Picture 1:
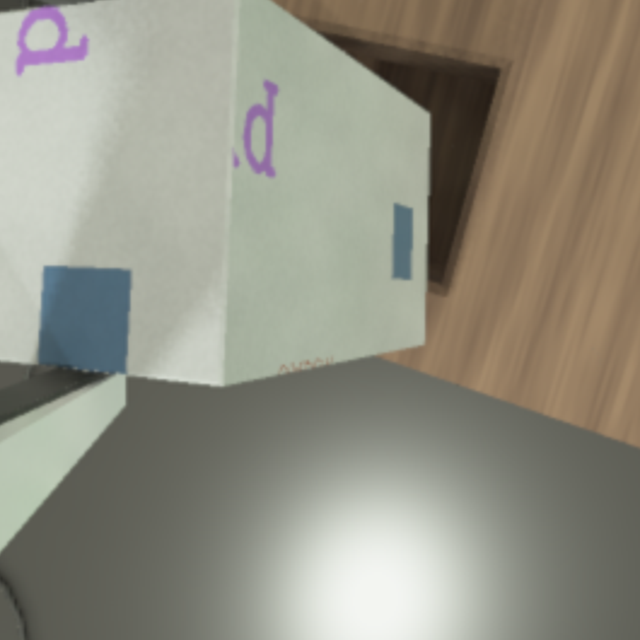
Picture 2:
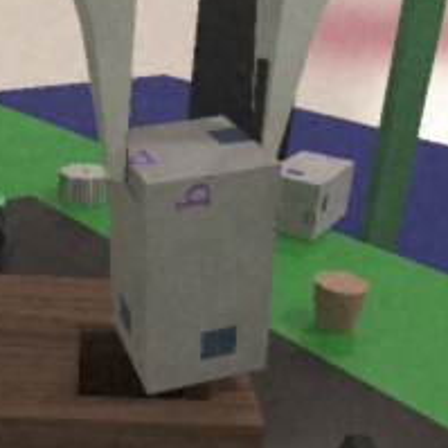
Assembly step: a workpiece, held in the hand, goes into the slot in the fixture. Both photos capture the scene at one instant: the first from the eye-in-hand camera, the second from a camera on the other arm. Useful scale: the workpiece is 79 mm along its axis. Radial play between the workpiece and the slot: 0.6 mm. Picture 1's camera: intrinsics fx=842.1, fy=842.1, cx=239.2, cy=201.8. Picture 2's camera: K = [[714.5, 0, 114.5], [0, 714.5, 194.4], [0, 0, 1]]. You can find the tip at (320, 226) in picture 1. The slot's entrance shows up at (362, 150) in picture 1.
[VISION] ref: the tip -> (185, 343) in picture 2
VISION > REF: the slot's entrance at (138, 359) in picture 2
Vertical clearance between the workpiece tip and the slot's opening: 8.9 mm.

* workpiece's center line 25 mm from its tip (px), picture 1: (266, 216)
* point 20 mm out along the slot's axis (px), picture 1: (336, 147)
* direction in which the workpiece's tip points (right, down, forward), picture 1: [0.46, 0.09, 0.88]
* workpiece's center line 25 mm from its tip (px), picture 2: (186, 287)
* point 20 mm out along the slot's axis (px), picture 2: (142, 312)
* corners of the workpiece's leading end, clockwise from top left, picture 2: (113, 321), (215, 301), (263, 368), (148, 394)
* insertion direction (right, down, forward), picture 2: [-0.06, 0.94, 0.34]
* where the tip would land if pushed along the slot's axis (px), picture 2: (182, 364)
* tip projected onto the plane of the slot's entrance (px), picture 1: (332, 224)

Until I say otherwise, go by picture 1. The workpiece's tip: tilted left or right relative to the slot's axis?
right

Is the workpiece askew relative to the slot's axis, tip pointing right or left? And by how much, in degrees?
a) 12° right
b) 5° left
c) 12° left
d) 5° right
d

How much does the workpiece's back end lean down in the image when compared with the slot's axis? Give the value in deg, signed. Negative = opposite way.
-7

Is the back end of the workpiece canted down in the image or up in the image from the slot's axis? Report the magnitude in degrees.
7° up

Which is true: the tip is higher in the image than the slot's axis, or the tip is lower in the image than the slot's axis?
lower

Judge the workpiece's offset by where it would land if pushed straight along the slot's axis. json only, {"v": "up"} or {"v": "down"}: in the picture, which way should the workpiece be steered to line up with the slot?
{"v": "up"}

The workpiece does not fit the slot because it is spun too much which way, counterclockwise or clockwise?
counterclockwise

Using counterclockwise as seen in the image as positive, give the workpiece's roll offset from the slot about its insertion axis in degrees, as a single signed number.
15

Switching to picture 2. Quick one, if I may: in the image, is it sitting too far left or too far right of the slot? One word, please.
right
